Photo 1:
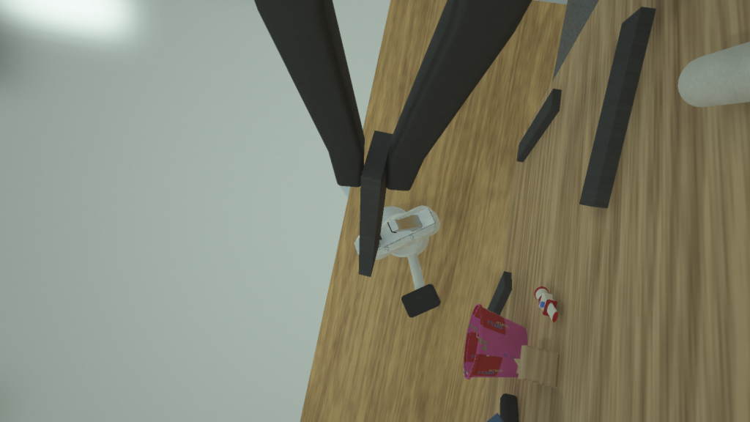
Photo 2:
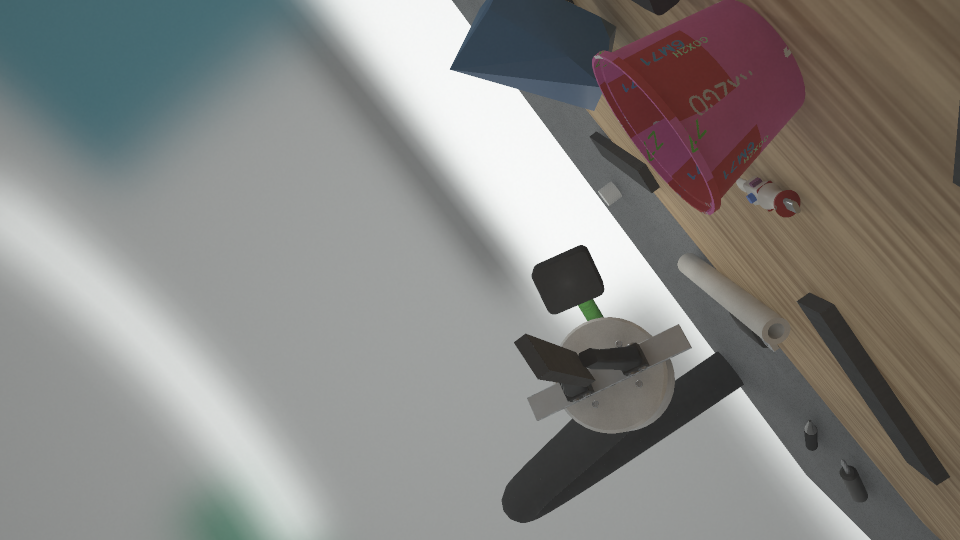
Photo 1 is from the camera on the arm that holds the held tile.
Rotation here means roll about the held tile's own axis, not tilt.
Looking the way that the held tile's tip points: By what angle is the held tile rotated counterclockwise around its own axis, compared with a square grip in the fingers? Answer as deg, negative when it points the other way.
-9
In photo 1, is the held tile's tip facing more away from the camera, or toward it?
away
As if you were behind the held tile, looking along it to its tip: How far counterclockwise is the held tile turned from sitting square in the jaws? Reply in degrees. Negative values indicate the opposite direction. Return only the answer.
-9
